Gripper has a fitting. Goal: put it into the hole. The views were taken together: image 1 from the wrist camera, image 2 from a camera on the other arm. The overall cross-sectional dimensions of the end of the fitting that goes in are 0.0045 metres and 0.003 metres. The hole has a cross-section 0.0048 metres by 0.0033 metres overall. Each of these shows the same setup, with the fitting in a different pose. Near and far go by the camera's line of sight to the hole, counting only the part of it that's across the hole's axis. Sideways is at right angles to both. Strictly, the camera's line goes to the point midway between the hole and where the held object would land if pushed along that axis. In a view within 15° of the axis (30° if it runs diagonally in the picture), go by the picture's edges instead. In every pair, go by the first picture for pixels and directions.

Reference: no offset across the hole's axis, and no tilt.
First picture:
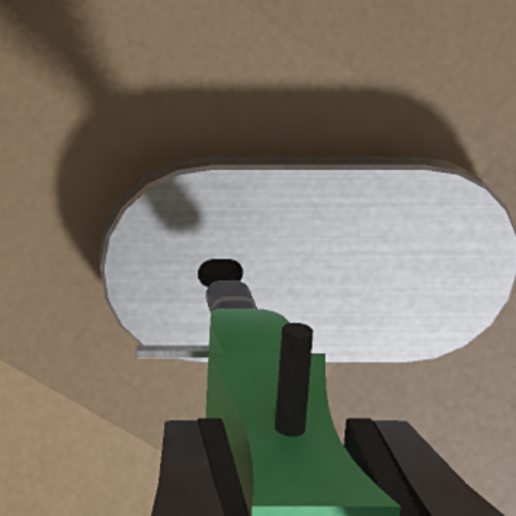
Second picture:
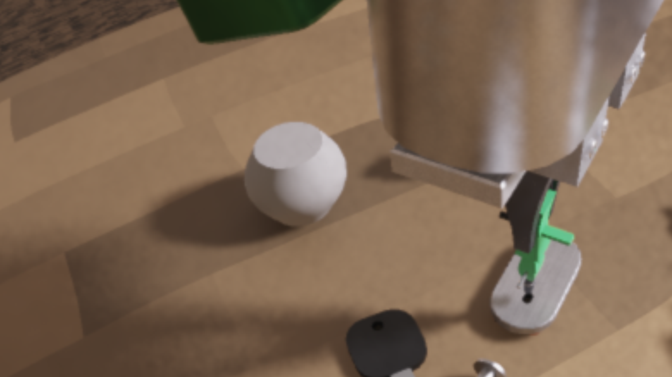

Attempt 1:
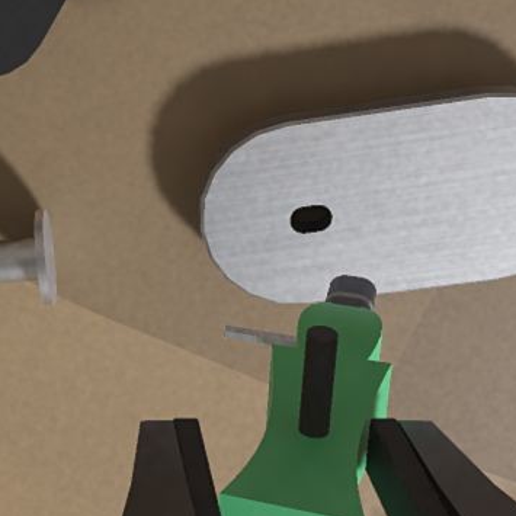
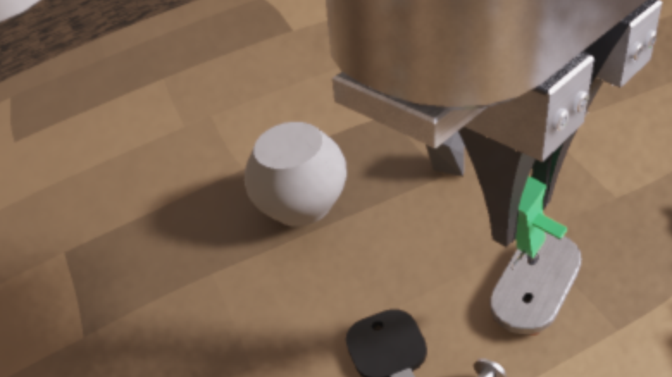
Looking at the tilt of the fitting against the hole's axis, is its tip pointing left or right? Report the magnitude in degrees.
Right, 15.7°
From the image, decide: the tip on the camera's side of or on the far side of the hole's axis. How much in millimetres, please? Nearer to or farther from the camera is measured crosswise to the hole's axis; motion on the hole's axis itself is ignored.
Far side, 0.6 mm
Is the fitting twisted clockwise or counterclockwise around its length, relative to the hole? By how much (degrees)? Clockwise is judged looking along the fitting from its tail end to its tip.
Clockwise, 9.8°
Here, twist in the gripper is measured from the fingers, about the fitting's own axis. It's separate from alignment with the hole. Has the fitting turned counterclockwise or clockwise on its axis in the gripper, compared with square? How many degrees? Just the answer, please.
Counterclockwise, 0.5°

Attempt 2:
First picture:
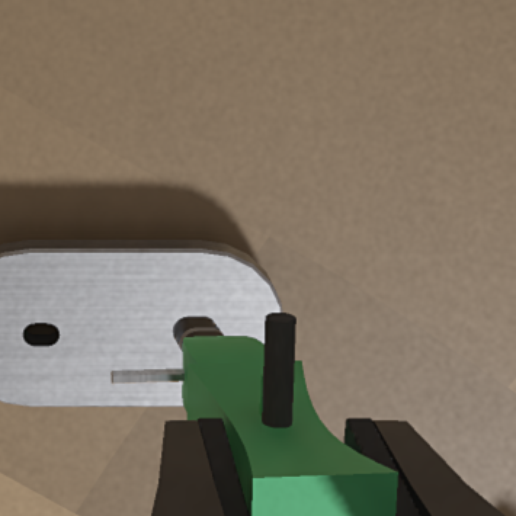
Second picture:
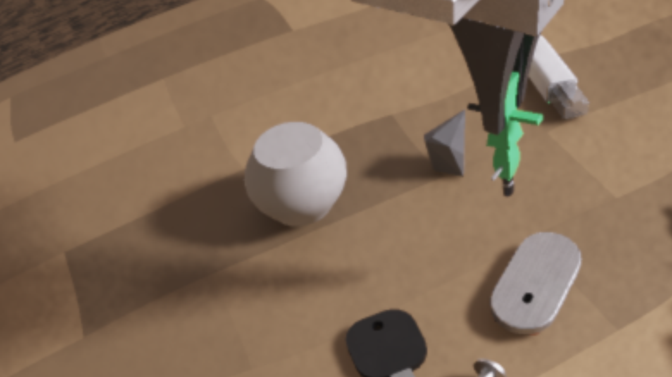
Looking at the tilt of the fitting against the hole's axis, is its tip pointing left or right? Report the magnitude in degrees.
Left, 5.4°
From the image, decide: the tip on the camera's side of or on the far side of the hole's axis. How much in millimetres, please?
Camera's side, 12.8 mm
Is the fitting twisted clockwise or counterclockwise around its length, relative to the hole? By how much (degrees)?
0.0°
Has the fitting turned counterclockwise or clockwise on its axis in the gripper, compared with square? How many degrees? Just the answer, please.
Counterclockwise, 0.3°

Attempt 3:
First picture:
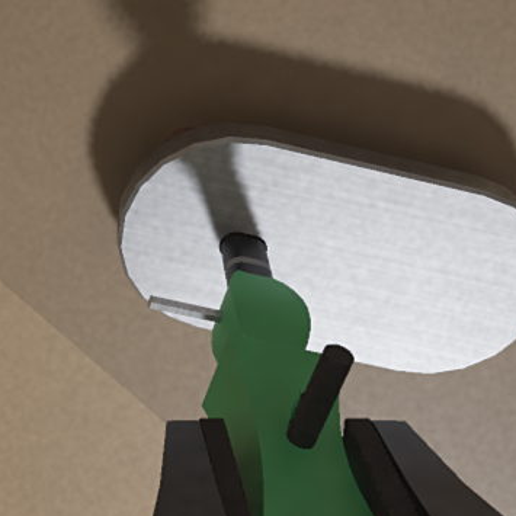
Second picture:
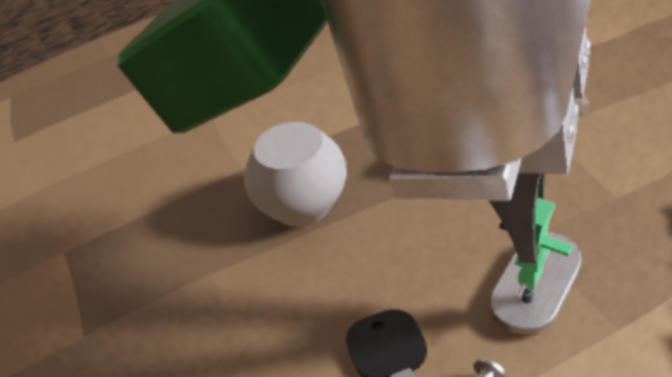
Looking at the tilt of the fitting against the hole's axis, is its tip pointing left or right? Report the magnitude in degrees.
Left, 0.3°
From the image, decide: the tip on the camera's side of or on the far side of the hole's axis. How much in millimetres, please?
0.0 mm
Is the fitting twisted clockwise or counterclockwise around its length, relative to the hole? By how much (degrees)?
0.0°
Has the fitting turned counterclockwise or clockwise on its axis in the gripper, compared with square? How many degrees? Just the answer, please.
Clockwise, 13.2°

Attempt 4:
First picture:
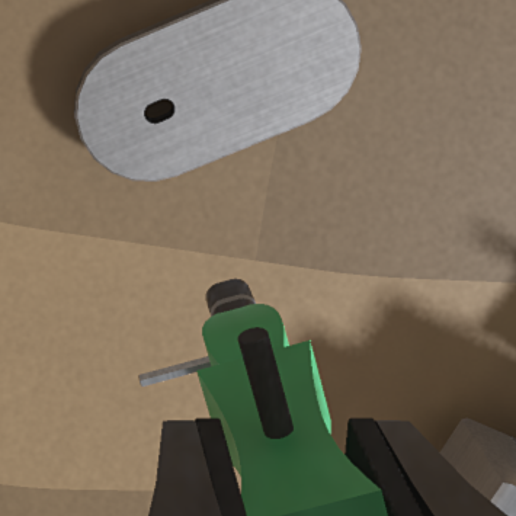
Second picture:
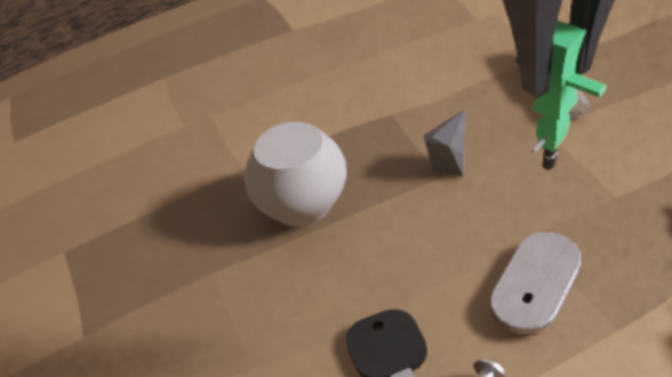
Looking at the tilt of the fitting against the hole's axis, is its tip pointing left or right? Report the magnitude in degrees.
0.0°
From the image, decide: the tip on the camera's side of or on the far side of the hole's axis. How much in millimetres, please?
Far side, 2.4 mm
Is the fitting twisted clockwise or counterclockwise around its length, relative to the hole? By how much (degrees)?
Clockwise, 6.6°
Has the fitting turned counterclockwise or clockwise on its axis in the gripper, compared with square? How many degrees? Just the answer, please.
Counterclockwise, 17.1°
